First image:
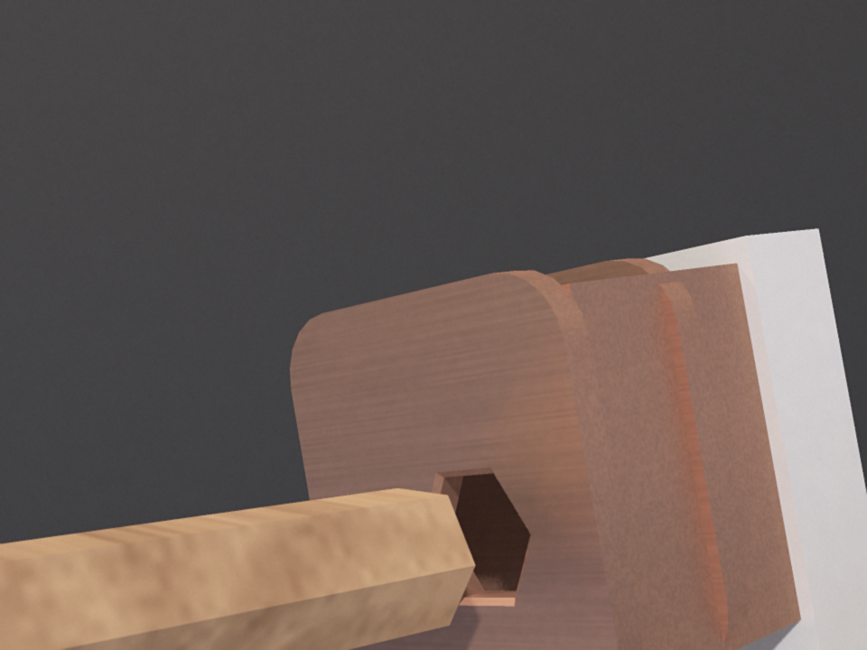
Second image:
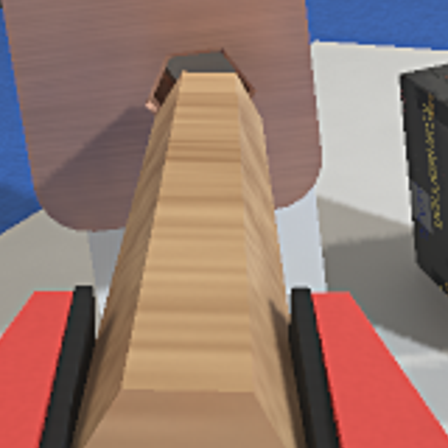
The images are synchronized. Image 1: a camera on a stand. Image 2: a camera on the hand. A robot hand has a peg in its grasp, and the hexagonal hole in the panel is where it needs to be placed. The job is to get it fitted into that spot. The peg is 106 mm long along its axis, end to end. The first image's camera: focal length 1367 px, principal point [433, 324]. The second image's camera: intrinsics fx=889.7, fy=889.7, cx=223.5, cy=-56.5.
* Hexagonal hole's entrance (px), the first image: [474, 537]
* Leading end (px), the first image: [423, 555]
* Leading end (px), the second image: [208, 117]
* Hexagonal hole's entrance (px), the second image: [200, 97]
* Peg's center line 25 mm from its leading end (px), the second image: [205, 160]
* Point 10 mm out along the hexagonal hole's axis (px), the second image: [199, 114]
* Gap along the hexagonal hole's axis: 12.3 mm
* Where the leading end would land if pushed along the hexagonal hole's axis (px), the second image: [208, 96]
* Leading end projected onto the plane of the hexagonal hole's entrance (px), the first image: [482, 537]
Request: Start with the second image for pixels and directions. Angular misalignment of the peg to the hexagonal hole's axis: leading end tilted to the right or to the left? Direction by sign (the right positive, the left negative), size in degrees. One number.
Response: 1
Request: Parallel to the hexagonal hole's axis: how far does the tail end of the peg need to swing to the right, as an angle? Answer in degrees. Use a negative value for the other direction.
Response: 1
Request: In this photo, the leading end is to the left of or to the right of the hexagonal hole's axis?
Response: Right
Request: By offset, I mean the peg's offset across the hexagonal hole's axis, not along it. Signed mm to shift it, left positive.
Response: 1.7 mm
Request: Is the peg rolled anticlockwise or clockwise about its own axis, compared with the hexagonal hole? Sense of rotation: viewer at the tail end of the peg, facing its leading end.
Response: Clockwise
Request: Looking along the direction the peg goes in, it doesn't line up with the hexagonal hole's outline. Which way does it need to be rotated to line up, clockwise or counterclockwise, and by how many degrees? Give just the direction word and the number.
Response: counterclockwise 8
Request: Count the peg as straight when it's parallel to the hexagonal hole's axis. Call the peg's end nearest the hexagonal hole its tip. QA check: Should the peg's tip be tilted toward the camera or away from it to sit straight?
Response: The tip should be tilted 4° toward the camera.
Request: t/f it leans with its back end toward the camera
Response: true
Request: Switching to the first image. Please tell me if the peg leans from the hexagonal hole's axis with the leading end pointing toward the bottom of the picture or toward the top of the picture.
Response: Down
